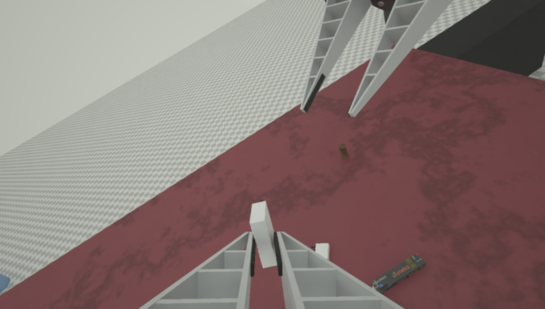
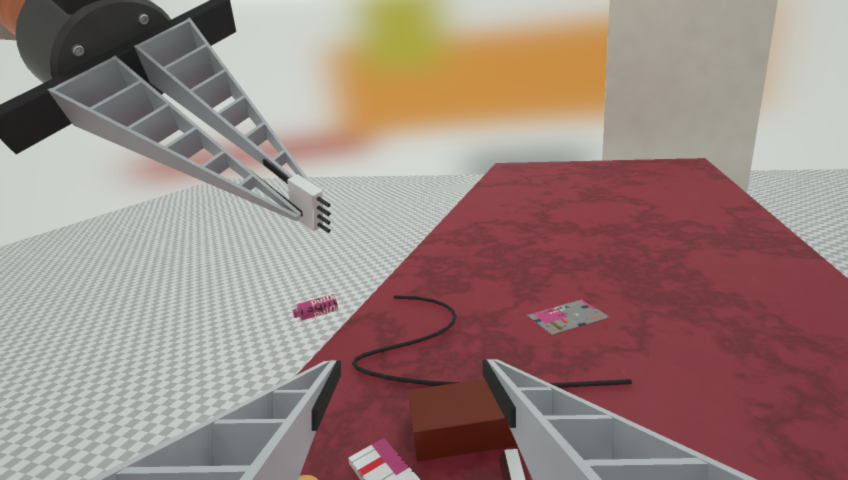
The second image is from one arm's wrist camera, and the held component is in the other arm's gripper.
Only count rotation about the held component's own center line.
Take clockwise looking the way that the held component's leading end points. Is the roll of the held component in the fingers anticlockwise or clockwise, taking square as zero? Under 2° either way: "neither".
Anticlockwise
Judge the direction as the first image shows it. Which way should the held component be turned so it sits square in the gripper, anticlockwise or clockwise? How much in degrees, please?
Clockwise, 15°
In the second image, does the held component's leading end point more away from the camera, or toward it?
Toward
